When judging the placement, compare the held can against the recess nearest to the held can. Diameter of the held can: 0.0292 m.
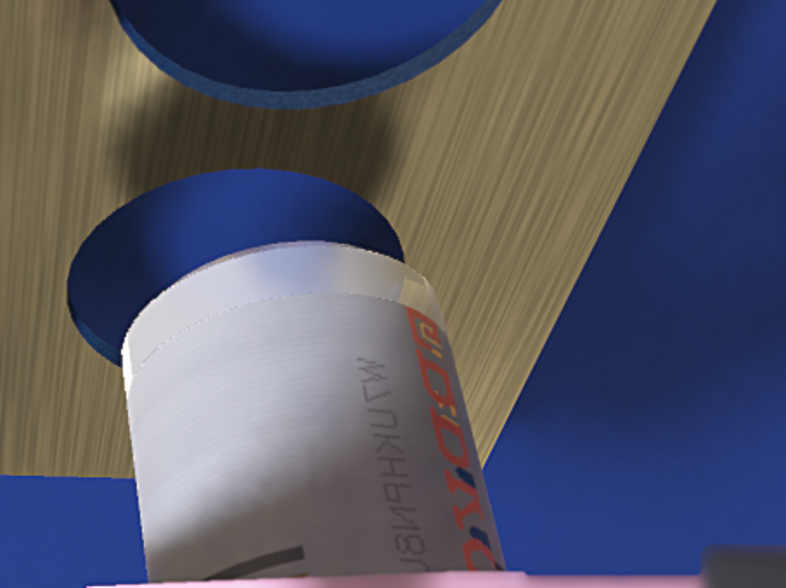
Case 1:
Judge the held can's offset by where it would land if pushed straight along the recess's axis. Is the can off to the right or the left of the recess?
It's off to the right.

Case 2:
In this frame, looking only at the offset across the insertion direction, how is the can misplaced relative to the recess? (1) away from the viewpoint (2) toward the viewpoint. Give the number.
2

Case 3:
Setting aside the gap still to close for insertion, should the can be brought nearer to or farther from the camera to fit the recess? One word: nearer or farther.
farther

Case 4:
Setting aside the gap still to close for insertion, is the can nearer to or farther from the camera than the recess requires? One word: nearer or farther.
nearer

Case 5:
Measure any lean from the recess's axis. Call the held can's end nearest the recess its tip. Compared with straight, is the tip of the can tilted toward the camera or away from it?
The tip is tilted 6° toward the camera.

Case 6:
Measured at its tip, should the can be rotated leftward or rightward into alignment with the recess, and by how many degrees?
Rightward, 3°

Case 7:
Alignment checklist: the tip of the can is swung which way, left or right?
left

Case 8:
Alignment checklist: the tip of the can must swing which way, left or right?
right
